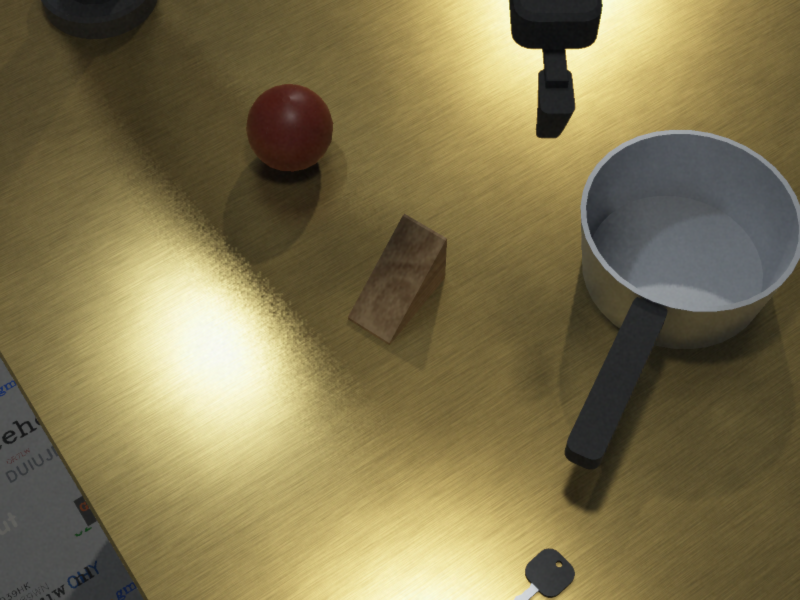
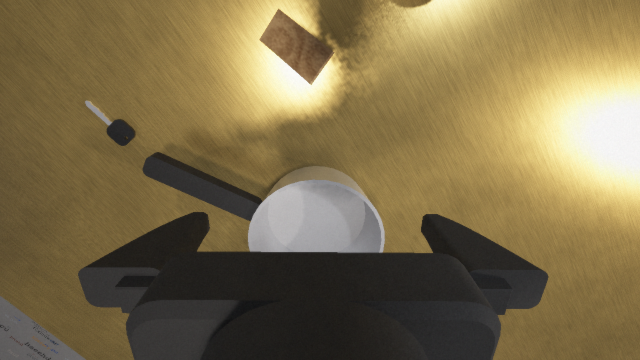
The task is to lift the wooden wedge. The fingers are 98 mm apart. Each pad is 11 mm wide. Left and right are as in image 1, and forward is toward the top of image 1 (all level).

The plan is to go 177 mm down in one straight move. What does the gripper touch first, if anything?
Nothing
